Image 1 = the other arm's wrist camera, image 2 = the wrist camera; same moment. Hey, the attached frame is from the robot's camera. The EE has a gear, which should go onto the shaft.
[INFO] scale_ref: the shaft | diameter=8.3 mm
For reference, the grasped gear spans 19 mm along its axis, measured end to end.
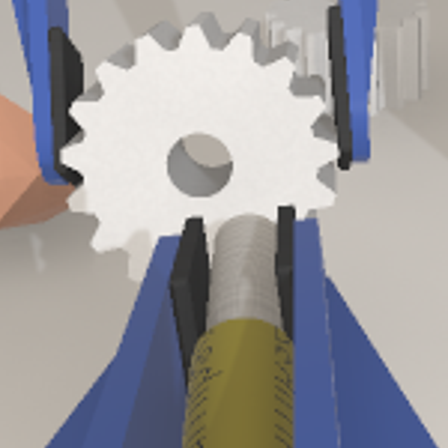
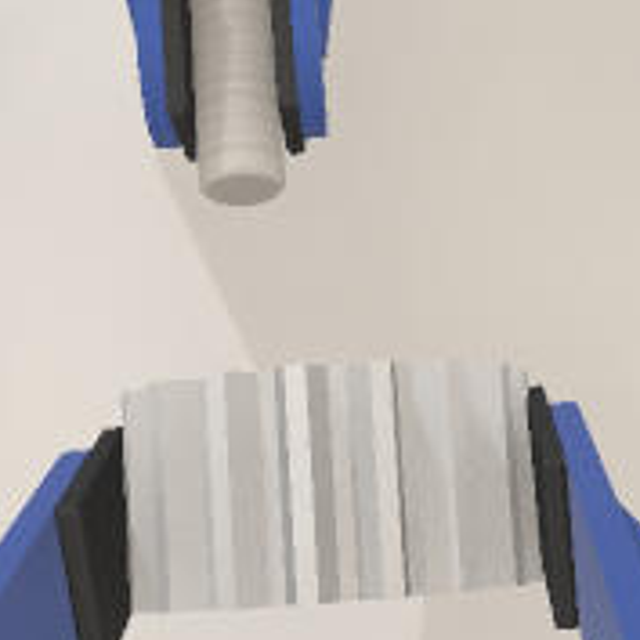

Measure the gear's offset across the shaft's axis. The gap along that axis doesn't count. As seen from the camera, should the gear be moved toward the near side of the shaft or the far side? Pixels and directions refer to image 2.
far

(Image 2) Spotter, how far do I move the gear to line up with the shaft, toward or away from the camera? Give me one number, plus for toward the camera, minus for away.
-2.2 mm

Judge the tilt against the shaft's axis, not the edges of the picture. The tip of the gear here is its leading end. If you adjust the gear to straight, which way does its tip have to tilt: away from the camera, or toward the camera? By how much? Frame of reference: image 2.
Away from the camera, 11 degrees

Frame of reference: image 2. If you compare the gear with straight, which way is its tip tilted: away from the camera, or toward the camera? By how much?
Toward the camera, 11 degrees

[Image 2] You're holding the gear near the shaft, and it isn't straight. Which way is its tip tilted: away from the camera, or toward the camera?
toward

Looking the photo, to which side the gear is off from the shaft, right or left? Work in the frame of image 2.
Right

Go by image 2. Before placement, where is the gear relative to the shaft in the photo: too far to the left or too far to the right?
It's too far to the right.
